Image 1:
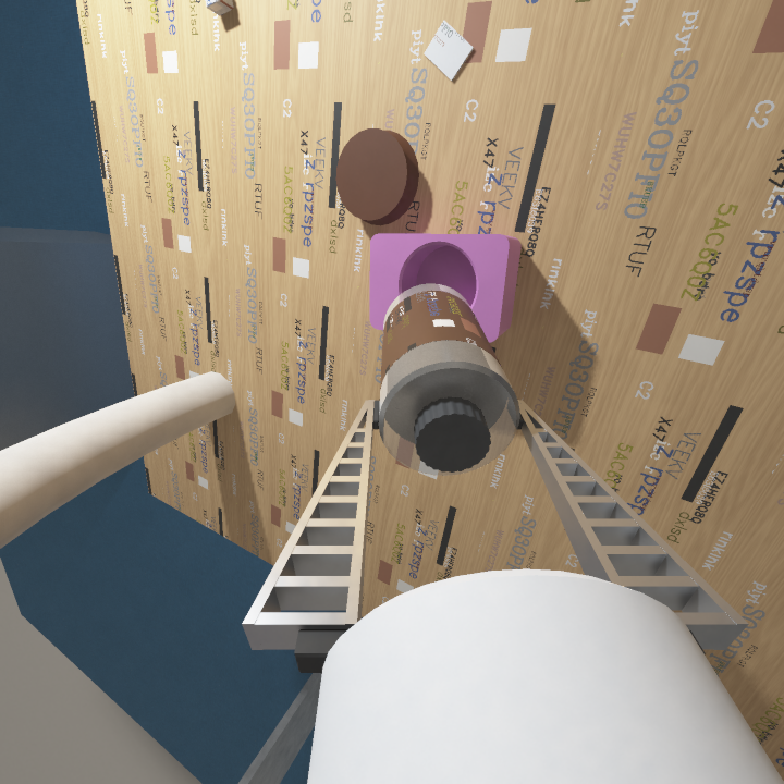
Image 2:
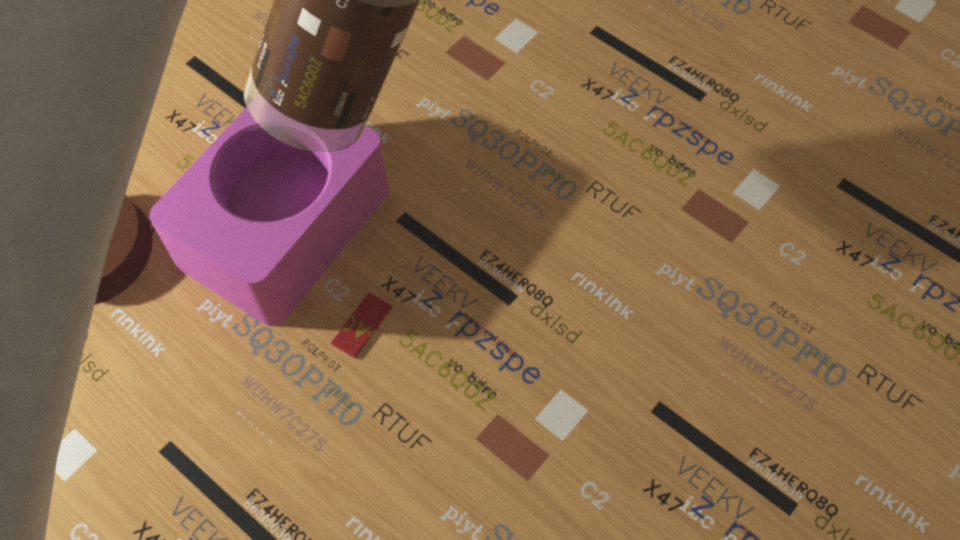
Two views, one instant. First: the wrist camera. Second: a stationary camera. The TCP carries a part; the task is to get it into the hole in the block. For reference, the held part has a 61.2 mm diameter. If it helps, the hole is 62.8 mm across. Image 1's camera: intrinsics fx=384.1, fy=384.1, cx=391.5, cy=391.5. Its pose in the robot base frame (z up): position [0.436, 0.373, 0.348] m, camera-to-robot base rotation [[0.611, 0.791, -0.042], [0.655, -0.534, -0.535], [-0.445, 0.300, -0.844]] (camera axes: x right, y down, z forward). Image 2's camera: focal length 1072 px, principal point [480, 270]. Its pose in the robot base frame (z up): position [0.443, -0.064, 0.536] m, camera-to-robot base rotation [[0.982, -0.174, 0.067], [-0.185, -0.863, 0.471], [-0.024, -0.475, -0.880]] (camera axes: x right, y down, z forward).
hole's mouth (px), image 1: [436, 286]
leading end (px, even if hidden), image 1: [428, 327]
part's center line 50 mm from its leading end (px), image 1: [435, 361]
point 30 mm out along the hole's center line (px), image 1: [422, 289]
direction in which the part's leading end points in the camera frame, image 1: [0.00, -0.52, 0.85]
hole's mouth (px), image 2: [270, 170]
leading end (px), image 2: [304, 111]
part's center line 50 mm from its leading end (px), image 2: [333, 32]
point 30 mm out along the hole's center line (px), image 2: [259, 138]
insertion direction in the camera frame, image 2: [0.02, 0.47, 0.88]
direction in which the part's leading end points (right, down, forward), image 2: [-0.39, 0.65, 0.66]
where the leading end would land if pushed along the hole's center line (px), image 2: [320, 170]
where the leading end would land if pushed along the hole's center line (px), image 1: [452, 317]
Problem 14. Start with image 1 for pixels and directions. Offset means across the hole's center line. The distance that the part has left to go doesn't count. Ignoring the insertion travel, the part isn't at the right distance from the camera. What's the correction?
Move it farther from the camera.
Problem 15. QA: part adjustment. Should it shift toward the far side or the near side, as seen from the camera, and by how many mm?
Far side, 6.2 mm
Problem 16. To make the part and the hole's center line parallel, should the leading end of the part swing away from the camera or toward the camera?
toward
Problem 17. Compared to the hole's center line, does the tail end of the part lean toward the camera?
yes
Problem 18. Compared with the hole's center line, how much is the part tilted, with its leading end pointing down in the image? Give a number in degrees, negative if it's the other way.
-19.9
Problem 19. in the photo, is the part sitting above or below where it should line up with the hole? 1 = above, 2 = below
2
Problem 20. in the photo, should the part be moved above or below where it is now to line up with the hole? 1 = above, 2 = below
1
